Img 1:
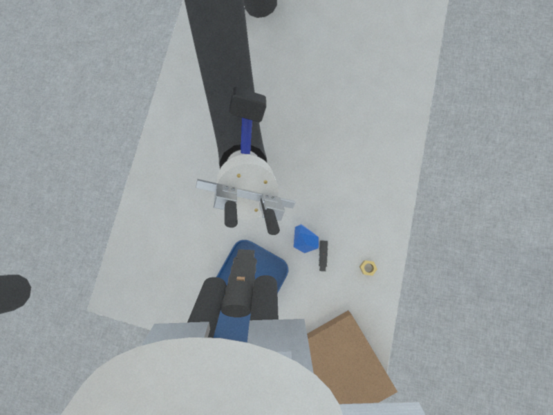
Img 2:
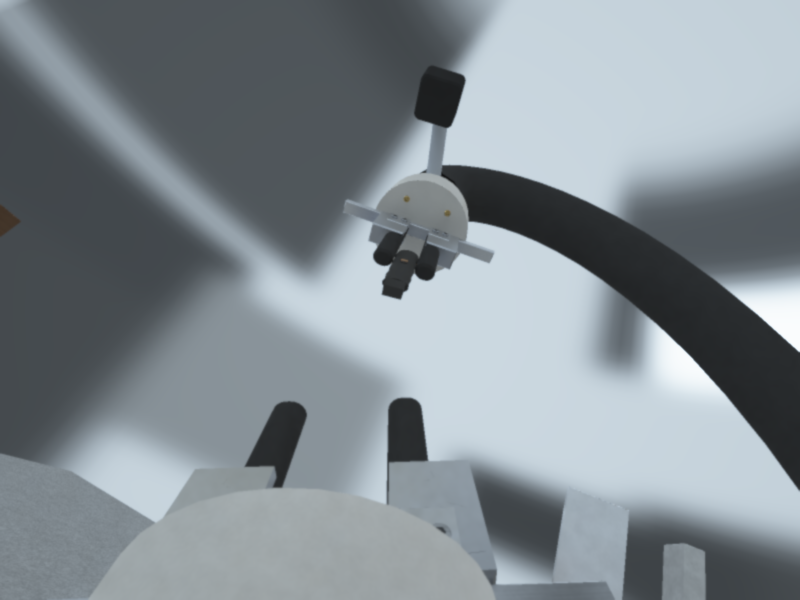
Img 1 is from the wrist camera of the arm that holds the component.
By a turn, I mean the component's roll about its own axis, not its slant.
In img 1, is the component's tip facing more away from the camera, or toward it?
away
